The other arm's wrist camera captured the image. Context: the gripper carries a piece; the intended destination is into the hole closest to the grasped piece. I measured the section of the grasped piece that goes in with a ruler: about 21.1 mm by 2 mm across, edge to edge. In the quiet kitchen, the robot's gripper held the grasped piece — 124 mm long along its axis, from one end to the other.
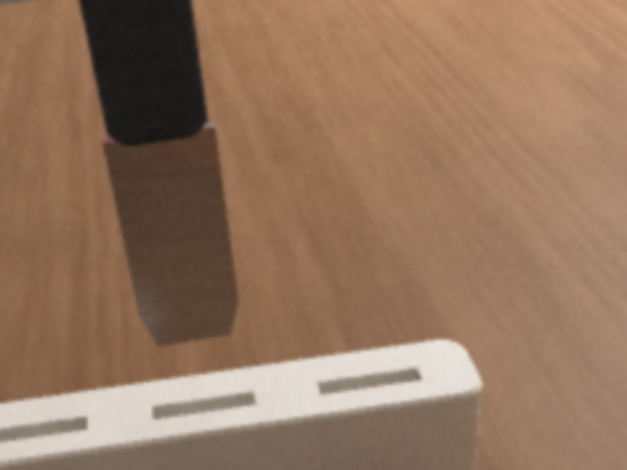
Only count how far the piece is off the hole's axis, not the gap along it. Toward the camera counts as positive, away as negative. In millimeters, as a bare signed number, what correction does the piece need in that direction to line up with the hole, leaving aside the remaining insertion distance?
-3.2

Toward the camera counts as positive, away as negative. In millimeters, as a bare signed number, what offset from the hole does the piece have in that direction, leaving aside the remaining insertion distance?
3.2
